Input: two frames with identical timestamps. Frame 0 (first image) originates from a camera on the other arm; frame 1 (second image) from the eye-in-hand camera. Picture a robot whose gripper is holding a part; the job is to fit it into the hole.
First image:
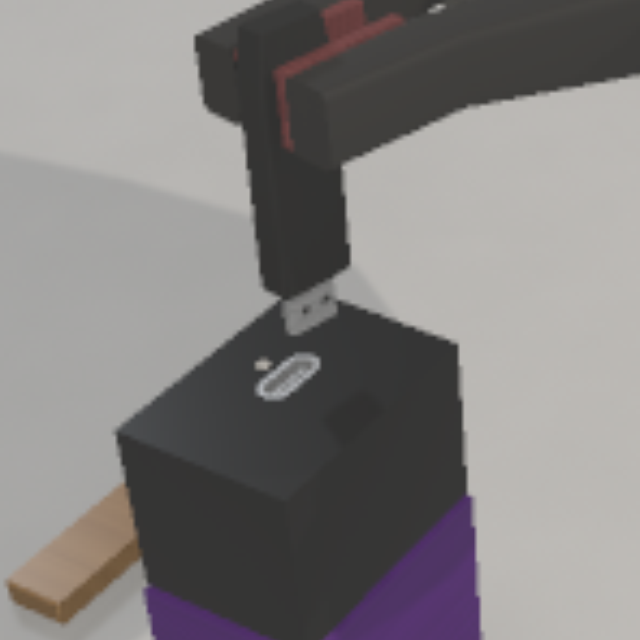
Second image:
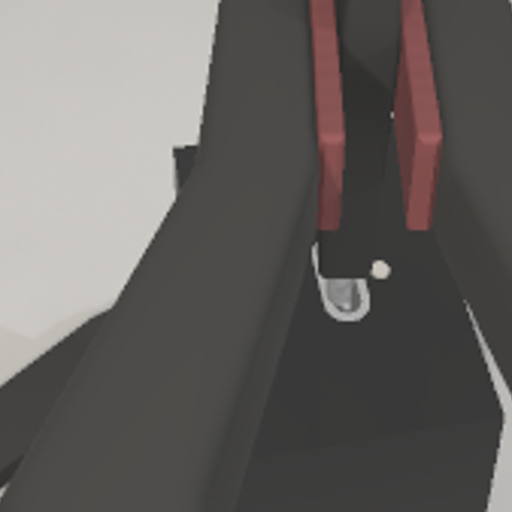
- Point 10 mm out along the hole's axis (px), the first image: [280, 317]
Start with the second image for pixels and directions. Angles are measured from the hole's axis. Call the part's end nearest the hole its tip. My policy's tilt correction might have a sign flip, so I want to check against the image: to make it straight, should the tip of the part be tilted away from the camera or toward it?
The tip should be tilted toward the camera.
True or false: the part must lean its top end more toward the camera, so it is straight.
False
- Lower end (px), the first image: [311, 322]
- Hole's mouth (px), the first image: [288, 376]
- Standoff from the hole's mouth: 7 mm
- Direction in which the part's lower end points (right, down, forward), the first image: [-0.05, 0.81, 0.59]
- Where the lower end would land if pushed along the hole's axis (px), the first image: [316, 364]
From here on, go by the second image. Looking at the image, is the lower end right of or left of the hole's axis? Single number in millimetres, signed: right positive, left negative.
0
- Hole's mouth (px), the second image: [340, 277]
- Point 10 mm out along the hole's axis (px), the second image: [344, 217]
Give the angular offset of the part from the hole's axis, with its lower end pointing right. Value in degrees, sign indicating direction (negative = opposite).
-2
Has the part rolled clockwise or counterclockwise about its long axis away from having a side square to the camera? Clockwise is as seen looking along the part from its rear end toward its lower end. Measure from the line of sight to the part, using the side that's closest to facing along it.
Counterclockwise
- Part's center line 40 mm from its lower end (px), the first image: [283, 51]
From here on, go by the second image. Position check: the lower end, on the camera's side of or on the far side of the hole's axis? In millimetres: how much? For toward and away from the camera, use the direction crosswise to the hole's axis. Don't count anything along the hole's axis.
Camera's side, 4 mm
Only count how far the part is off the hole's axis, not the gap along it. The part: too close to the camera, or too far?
Too close
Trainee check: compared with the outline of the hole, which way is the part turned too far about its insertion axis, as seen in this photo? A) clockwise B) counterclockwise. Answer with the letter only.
A
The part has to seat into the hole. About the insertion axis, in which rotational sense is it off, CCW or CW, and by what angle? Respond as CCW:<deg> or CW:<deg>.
CW:10
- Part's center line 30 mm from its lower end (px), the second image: [357, 70]
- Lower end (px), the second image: [336, 269]
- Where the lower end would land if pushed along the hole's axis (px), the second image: [334, 312]
